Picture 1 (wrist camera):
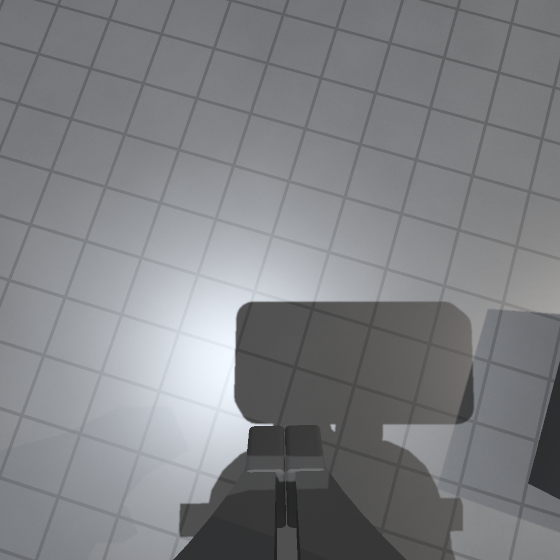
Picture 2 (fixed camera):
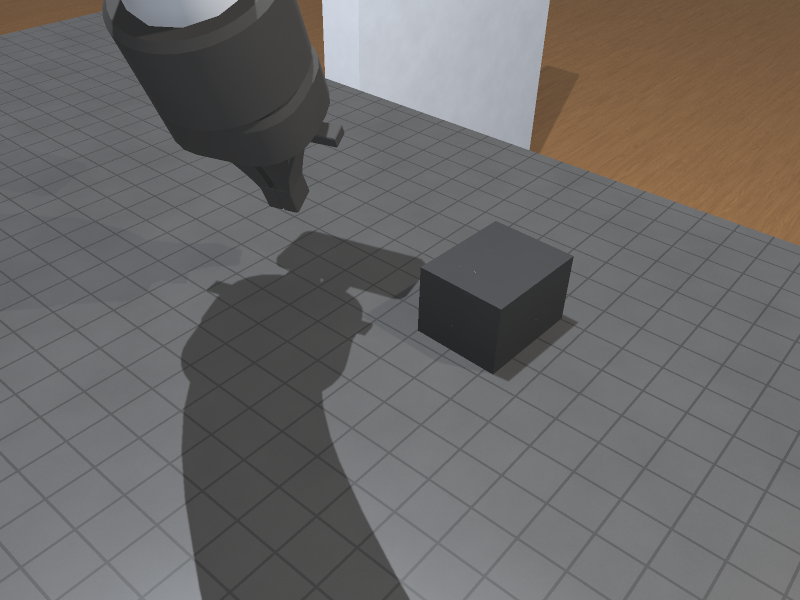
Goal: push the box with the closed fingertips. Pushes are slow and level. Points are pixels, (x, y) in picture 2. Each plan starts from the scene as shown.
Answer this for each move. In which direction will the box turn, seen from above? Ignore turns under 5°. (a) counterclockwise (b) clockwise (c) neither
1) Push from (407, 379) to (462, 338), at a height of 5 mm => c
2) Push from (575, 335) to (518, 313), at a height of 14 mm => c
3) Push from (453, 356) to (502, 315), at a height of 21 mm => a
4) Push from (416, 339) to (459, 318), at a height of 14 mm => c
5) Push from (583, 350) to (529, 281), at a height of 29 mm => a
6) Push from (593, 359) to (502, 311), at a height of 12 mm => c
